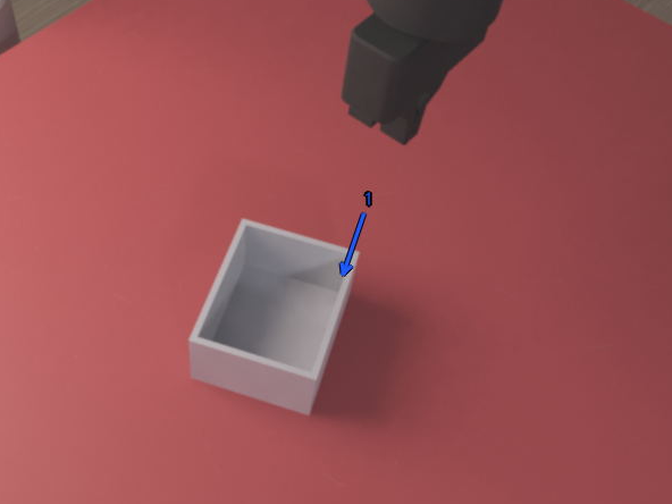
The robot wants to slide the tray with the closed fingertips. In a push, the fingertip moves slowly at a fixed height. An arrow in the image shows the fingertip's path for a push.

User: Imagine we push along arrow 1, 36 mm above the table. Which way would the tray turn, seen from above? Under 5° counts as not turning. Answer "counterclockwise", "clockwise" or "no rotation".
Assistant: clockwise
